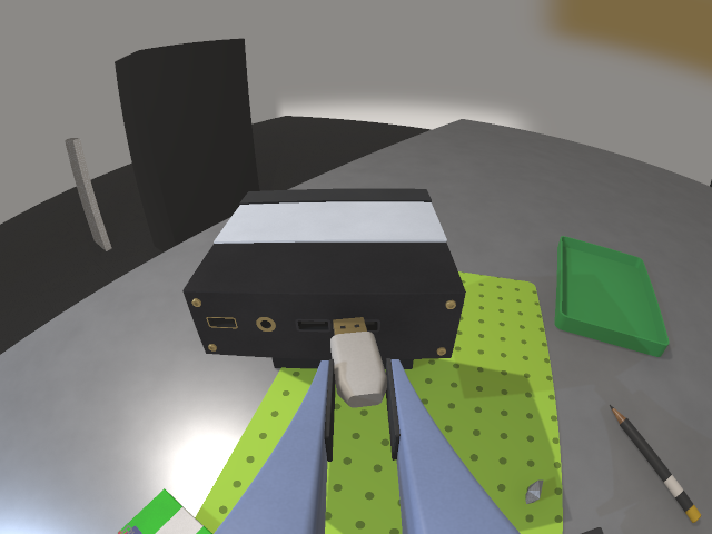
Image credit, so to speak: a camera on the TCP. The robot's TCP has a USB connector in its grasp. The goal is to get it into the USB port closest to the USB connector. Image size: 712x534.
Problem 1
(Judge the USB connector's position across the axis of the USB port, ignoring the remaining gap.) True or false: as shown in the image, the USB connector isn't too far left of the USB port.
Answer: False
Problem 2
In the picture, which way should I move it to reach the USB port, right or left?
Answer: right
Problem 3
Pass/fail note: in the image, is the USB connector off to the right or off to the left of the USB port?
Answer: Off to the left
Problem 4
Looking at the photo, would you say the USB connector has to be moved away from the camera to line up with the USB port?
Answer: Yes
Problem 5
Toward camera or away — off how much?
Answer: 2.6 mm toward the camera.
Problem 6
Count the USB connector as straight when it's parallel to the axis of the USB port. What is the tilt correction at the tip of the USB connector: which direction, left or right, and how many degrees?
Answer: Right, 9°
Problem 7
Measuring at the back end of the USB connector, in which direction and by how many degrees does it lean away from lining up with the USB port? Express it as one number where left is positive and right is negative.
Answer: -9°
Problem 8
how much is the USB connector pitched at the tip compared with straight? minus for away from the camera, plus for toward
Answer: -7°
